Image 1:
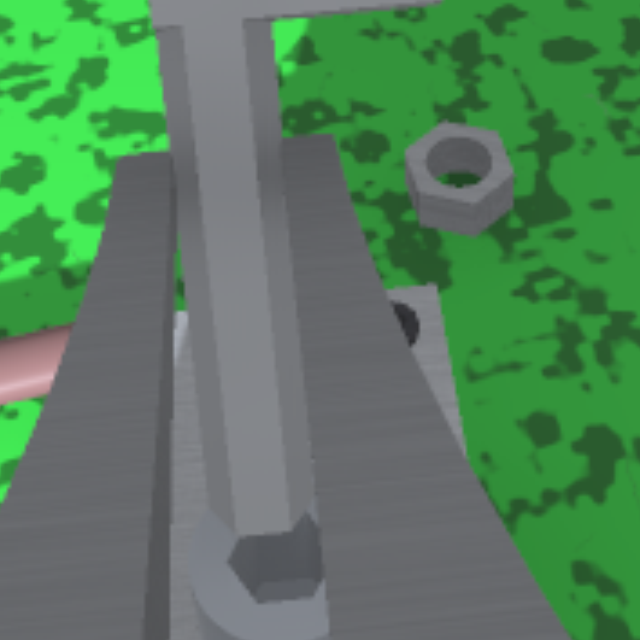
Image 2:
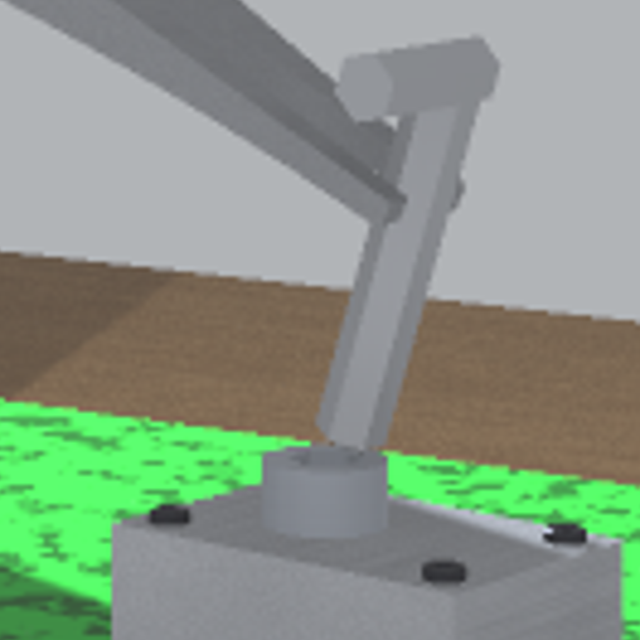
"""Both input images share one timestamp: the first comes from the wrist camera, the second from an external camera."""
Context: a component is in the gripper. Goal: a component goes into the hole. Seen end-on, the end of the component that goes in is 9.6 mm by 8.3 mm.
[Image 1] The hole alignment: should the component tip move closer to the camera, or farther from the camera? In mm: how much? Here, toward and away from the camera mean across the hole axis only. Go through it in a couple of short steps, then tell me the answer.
Image 1: bottom at (262, 507), hole at (281, 555)
Image 2: bottom at (349, 437), hole at (324, 458)
Let g be the gap along the axis, d the offset away from image 1's camera, and s the offset to the right in image 1
s ≈ -1.2 mm
In image 1 it looks 4.2 mm out along the axis: 0.51 g + 0.86 d + 0.01 s = 4.2
In image 2 it looks 2.7 mm out along the axis: 0.98 g - 0.12 d - 0.17 s = 2.7
Solving: g = 2.9 mm, d = 3.2 mm
Answer: closer, 3.2 mm
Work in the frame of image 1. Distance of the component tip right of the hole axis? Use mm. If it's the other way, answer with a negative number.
-1.2
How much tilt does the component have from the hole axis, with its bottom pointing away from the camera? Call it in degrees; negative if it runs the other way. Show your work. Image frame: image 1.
If it were straight, the component would be seen about 32° from end-on
It's seen about 51° from end-on
Its upper end leans 51 - 32 = 19° farther from the camera, so its bottom points closer to the camera
Answer: -19
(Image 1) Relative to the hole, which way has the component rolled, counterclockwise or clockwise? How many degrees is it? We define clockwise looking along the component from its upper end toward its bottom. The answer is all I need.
0°
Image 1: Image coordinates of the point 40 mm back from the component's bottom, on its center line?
(222, 114)
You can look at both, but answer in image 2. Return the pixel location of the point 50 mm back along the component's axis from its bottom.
(444, 93)
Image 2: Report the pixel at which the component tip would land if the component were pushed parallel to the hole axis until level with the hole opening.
(349, 460)
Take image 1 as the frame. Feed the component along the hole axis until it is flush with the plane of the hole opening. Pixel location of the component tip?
(264, 526)
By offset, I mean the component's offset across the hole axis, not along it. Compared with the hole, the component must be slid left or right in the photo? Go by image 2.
Left
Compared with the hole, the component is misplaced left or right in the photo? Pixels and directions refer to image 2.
Right
